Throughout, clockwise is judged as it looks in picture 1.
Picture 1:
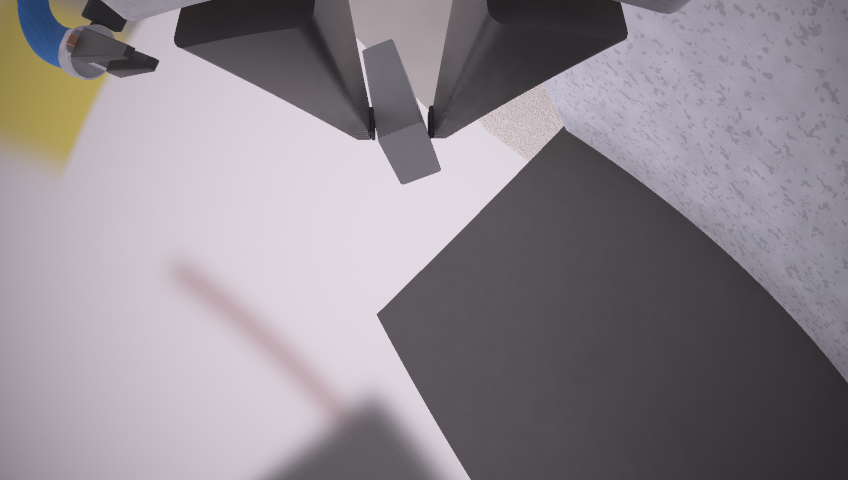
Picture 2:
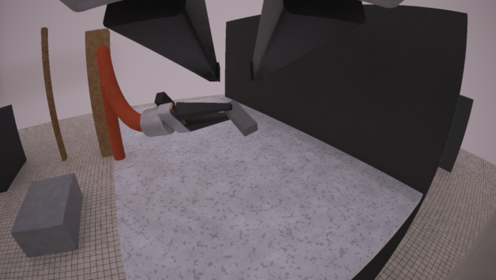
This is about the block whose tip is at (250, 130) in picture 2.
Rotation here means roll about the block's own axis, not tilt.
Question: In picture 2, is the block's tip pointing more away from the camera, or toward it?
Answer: toward
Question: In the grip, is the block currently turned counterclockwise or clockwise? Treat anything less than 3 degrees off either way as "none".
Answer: counterclockwise
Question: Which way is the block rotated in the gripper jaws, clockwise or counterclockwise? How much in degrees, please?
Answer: 19 degrees counterclockwise
